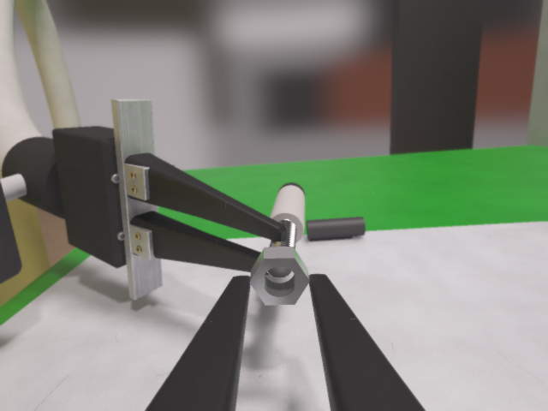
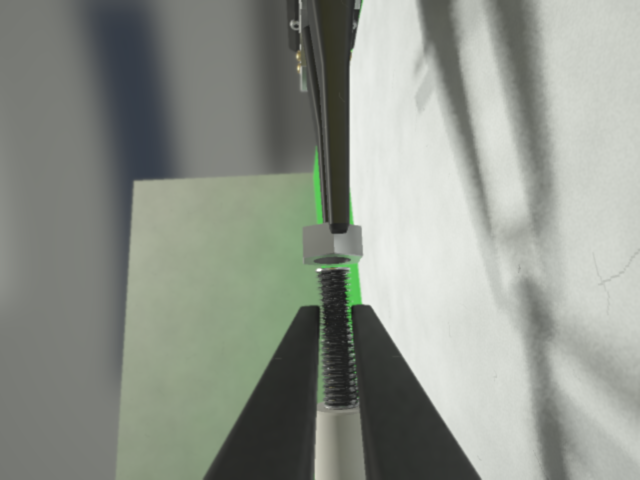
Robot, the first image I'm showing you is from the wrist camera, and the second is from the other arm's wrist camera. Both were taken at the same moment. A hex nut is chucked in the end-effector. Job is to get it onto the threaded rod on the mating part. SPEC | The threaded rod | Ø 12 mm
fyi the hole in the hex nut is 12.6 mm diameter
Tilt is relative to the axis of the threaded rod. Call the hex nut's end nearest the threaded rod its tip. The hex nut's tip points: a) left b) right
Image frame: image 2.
a
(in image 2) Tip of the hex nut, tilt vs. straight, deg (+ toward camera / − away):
5.1°
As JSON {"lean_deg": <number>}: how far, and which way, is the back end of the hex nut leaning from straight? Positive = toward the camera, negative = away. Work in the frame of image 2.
{"lean_deg": -5.1}
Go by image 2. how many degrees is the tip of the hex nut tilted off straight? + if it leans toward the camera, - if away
+5.1°
